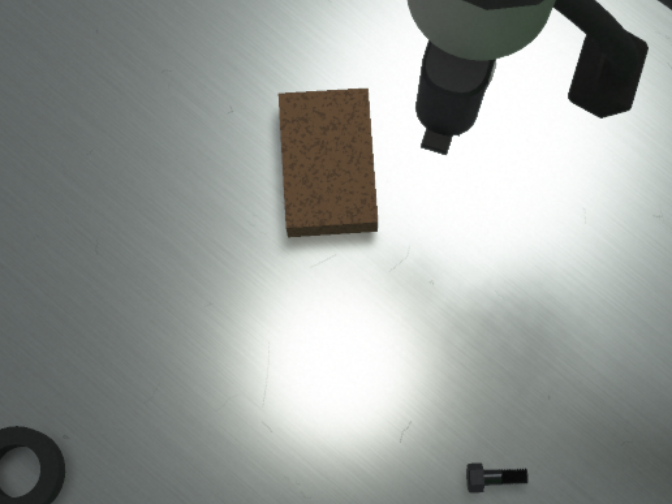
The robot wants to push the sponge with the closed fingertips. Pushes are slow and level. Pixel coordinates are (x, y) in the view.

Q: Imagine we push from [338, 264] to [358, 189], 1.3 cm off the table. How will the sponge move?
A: It slides, and turns counterclockwise by about 15° (seen from above).
